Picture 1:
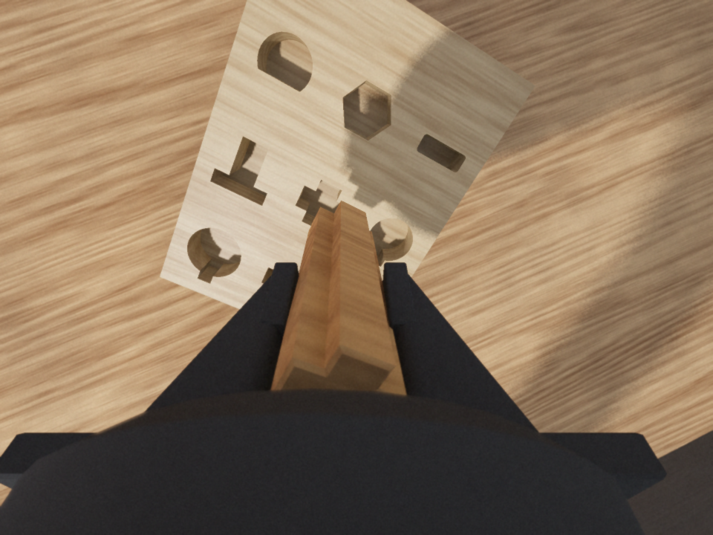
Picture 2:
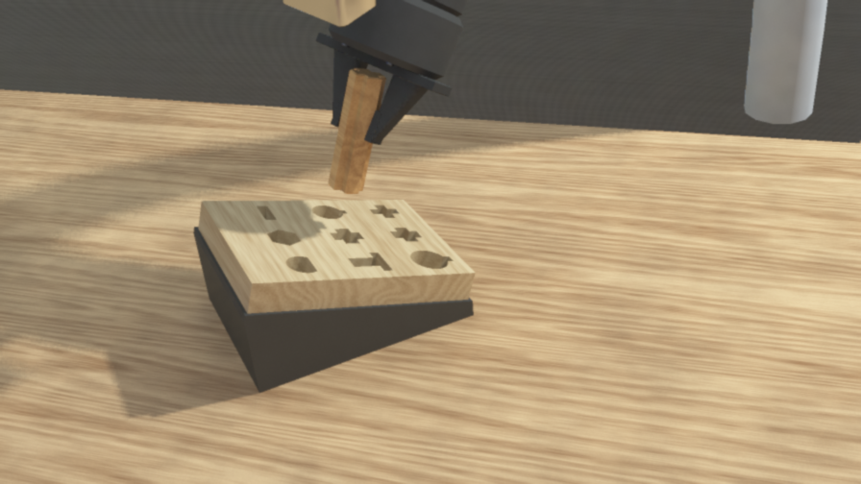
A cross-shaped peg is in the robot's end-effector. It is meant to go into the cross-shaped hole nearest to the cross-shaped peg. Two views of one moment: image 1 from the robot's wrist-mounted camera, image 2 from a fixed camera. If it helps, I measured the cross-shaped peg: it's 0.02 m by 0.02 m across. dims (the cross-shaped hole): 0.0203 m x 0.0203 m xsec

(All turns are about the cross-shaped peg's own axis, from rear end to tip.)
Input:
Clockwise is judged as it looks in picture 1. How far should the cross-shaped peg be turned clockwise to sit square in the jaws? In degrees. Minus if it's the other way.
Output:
-28
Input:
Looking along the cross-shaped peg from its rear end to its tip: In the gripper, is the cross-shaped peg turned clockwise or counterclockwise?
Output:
Clockwise
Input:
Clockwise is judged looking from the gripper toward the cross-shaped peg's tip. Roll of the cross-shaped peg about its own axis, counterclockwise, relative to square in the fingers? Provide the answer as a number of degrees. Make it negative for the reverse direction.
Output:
-28
